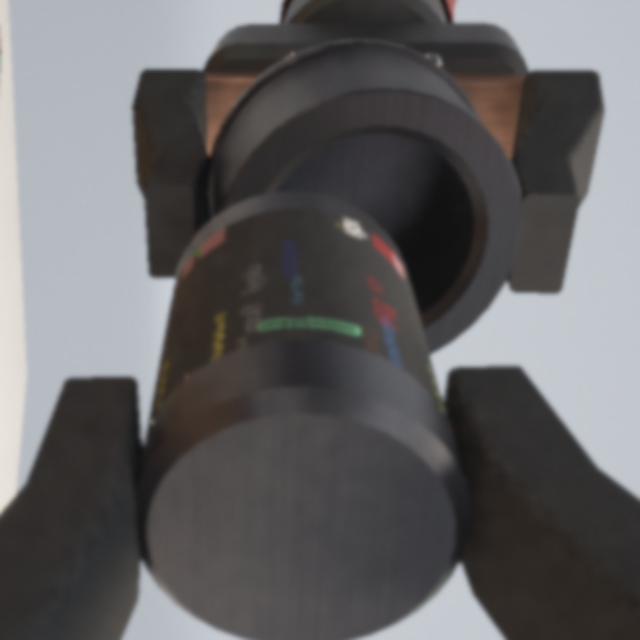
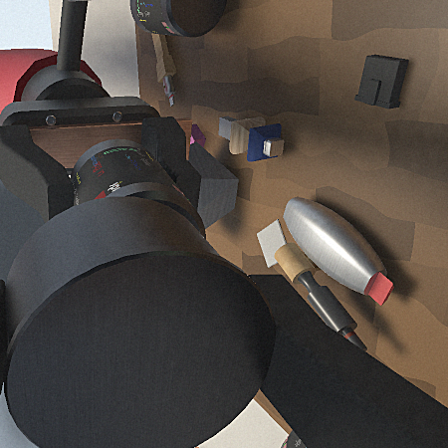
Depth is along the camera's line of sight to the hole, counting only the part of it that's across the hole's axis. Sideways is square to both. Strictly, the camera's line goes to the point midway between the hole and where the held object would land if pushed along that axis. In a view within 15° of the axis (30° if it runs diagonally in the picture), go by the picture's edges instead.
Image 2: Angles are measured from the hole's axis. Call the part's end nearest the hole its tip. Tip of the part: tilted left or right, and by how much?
Left by 3°
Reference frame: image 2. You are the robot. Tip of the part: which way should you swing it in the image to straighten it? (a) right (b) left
a
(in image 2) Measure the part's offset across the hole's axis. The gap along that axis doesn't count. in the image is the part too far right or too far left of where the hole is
too far right
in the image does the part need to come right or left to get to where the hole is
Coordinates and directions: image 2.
left
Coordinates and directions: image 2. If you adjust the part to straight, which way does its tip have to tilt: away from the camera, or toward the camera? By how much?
Away from the camera, 2 degrees
